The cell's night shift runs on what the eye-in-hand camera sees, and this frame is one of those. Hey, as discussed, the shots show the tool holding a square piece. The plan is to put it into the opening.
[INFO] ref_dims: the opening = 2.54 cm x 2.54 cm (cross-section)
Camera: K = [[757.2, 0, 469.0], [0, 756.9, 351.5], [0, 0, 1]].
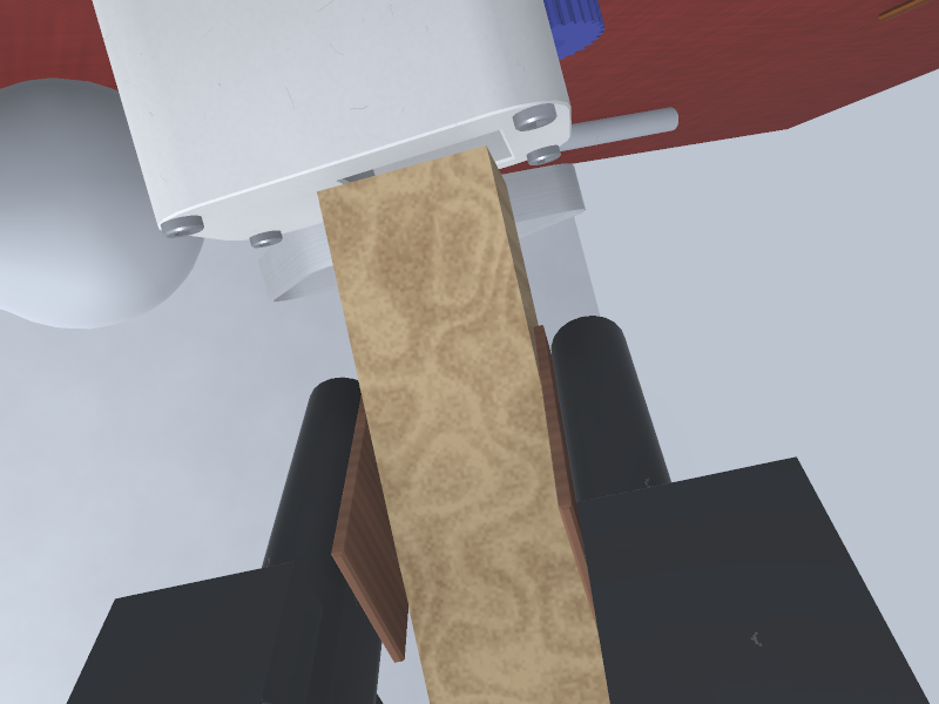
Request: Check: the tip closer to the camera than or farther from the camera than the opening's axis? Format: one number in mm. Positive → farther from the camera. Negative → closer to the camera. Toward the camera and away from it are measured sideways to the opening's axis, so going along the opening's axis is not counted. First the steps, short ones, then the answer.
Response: Tip at x=419, y=187, opening at x=433, y=168
Gap along the axis ≈ 3.9 mm
Pushed straight in, it lands at x=413, y=163
Its miss has a component of 10.9 px closer to the camera
Scale that way ≈ 1.26 px/mm
Offset = 10.9 / 1.26 = 8.7 mm
So: -8.7
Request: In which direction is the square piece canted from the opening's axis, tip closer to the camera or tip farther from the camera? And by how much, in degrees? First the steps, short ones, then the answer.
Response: If it were straight, the square piece would be seen about 80° from end-on
It's seen about 75° from end-on
Its tail end leans 80 - 75 = 5° closer to the camera, so its tip points farther from the camera
So: Farther, 5°
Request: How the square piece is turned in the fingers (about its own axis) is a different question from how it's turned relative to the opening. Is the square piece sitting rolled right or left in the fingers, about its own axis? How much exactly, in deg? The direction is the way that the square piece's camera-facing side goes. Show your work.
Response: Across its tip, its midline runs from x=344, y=207 to x=497, y=166
Square in the fingers, that would run from x=344, y=207 to x=497, y=166
So it's rolled about 0°
So: 0°
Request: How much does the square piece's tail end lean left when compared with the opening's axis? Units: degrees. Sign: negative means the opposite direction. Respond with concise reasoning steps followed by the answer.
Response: Tip at x=419, y=187
50 mm back along its center line: x=490, y=501
If it were straight, that would be at x=503, y=492
The difference has a component of 14.0 px left
At about 6.37 px/mm, that's 14.0 / 6.37 = 2.2 mm
Its tail end leans asin(2.2 / 50) = 3° that way, so its tip points right
So: +3
